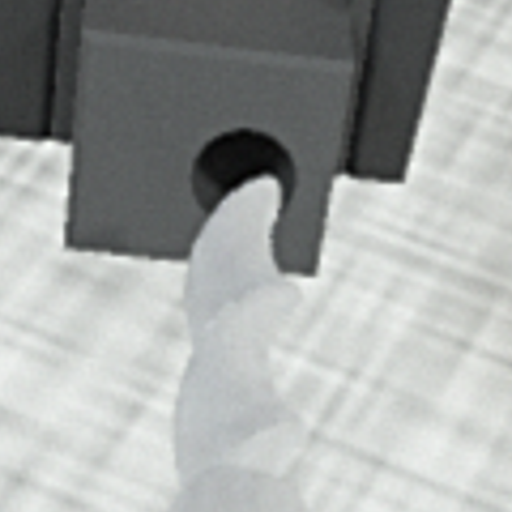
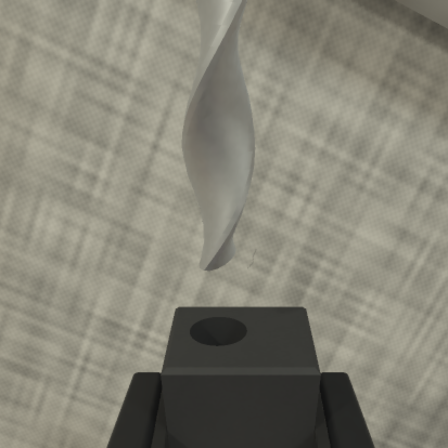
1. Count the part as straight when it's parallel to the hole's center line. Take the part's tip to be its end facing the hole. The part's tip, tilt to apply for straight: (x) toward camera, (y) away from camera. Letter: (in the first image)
x
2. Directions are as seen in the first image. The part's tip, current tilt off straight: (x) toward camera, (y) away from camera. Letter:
y
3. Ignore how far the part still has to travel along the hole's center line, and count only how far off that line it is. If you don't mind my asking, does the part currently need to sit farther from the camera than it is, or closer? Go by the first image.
farther
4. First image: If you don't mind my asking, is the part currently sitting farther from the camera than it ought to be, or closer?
closer
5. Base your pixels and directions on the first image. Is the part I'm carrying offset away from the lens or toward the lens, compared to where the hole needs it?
It's offset toward the lens.
